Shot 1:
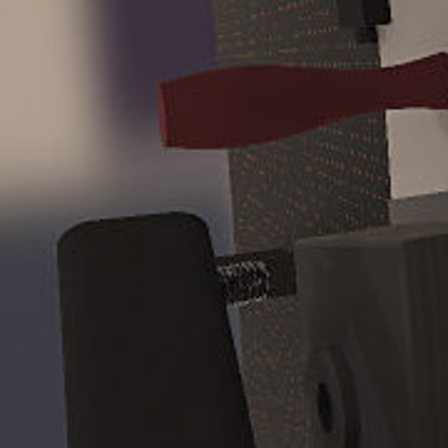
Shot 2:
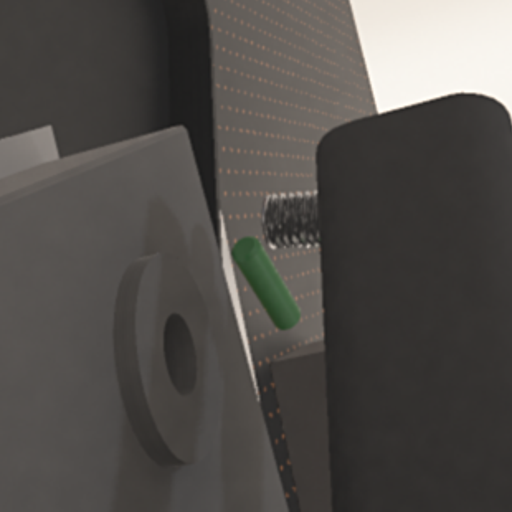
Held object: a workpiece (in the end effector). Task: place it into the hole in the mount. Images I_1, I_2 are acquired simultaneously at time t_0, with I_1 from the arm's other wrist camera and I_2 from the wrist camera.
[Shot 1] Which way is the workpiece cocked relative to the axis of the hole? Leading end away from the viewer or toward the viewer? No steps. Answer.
away

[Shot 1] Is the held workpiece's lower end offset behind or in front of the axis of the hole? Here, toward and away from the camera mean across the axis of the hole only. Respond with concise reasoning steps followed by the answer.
Shot 1: leading end at (262, 279), hole at (324, 407)
Shot 2: leading end at (269, 221), hole at (180, 354)
Let g be the gap along the axis, d the offset away from shot 1's camera, and s the offset downward in shot 1
s ≈ -19.7 mm
In shot 1 it looks 6.4 mm out along the axis: 0.97 g + 0.26 d + 0.02 s = 6.4
In shot 2 it looks -11.4 mm across the axis (down is positive): -0.92 d + 0.39 s = -11.4
Solving: g = 5.9 mm, d = 4.0 mm
=> behind
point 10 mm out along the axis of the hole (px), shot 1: (255, 418)
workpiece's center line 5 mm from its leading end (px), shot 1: (230, 285)
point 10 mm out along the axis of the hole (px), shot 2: (279, 332)
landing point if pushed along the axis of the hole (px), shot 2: (220, 233)
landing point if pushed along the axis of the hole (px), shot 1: (301, 273)

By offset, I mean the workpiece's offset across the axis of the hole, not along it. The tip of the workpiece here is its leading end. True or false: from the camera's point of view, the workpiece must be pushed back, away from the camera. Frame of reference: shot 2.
False

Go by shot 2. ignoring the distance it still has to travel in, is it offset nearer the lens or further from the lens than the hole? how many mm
further from the lens, 17.2 mm
